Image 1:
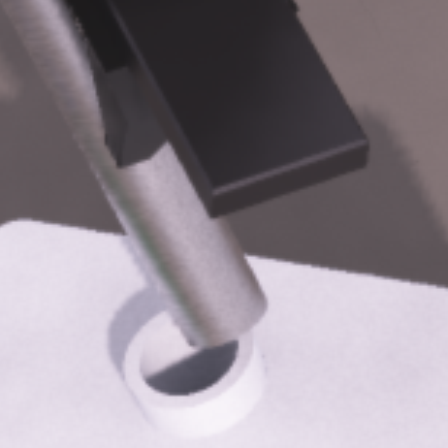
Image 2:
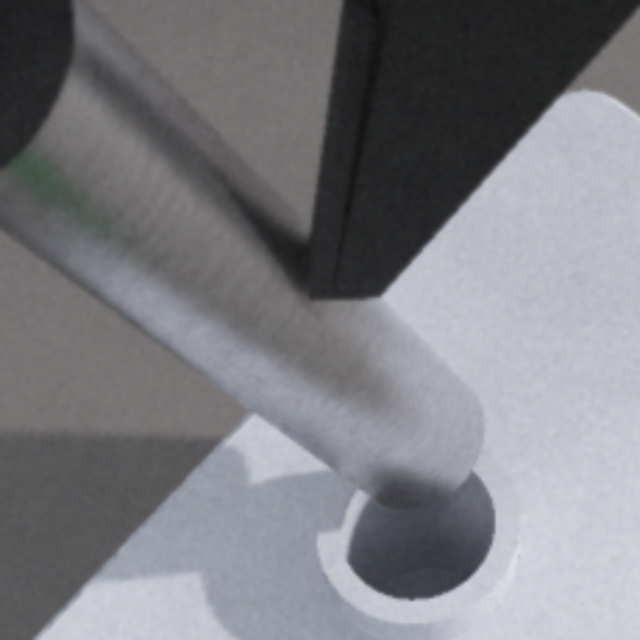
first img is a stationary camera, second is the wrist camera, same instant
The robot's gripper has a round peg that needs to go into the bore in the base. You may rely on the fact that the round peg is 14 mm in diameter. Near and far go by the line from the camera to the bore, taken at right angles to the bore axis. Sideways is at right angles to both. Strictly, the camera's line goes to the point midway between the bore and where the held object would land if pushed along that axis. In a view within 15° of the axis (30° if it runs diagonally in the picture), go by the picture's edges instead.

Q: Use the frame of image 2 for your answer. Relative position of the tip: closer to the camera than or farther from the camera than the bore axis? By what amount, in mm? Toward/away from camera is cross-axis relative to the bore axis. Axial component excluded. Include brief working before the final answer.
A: Image 2: tip at [418, 441], bore at [417, 526]
Image 1: tip at [226, 319], bore at [188, 354]
Let g be the gap along the axis, d the offset away from image 2's camera, and s the offset to the right in image 2
s ≈ 0.8 mm
In image 2 it looks 8.2 mm out along the axis: 0.37 g + 0.93 d - 0.01 s = 8.2
In image 1 it looks 2.4 mm out along the axis: 0.67 g + 0.07 d - 0.74 s = 2.4
Solving: g = 3.7 mm, d = 7.4 mm
So: 7.4 mm farther

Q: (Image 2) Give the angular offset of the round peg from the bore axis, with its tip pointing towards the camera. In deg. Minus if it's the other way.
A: -1

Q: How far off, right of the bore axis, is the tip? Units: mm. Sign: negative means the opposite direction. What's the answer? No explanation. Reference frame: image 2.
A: 0.8

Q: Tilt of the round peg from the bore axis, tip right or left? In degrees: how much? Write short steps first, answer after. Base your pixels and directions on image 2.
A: Tip at [418, 441]
50 mm back along its center line: [143, 207]
If it were straight, that would be at [393, 114]
The difference has a component of 261.5 px left
At about 14.64 px/mm, that's 261.5 / 14.64 = 17.9 mm
Its back end leans asin(17.9 / 50) = 21° that way, so its tip points right
So: 21° right

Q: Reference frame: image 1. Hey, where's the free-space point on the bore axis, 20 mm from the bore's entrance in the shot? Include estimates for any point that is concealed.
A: [149, 271]

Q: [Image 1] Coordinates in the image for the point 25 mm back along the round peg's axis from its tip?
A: [154, 185]

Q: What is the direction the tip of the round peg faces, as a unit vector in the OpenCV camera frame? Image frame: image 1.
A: [0.39, 0.75, 0.53]

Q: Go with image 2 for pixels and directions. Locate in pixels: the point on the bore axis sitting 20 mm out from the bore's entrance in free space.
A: [409, 441]

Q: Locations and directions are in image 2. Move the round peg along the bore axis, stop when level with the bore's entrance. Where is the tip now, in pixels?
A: [419, 456]

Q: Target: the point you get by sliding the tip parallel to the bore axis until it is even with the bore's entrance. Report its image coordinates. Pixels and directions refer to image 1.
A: [233, 334]
